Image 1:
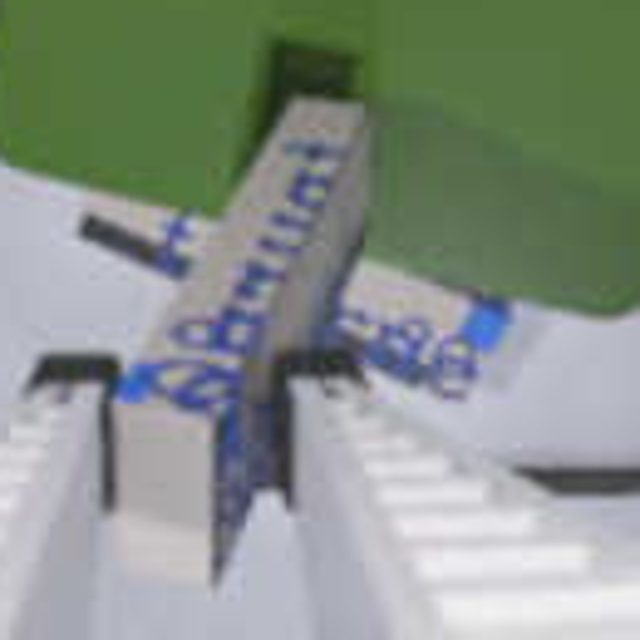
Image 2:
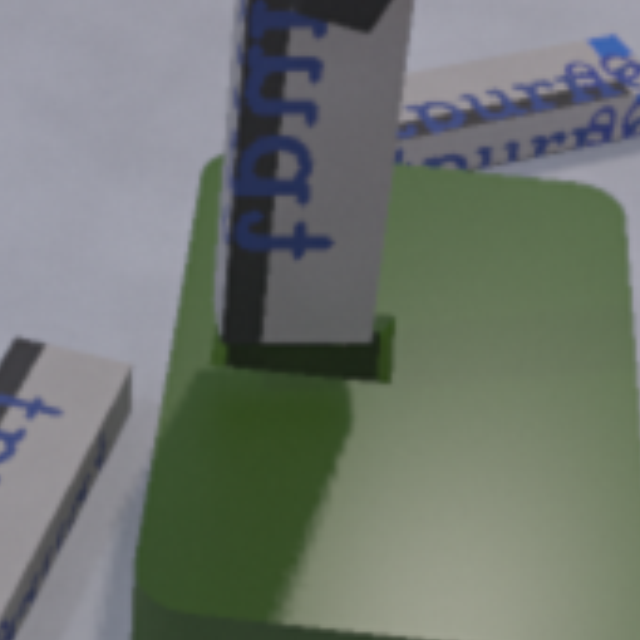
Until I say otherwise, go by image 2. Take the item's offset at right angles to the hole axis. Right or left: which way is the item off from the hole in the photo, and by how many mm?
Left, 2.2 mm
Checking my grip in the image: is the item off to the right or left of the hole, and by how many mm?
Left, 2.2 mm
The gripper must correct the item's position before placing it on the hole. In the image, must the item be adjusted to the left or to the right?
To the right
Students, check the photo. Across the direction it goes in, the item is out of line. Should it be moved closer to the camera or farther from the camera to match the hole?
Farther
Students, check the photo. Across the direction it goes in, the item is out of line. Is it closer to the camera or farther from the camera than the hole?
Closer
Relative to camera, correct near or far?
Far
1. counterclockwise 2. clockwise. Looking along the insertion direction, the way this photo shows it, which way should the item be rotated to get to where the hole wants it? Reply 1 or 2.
2
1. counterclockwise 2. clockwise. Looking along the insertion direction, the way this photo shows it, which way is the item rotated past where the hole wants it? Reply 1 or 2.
1
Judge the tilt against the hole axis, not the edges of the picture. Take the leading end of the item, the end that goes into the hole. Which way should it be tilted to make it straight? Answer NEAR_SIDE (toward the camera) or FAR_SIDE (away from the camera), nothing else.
FAR_SIDE
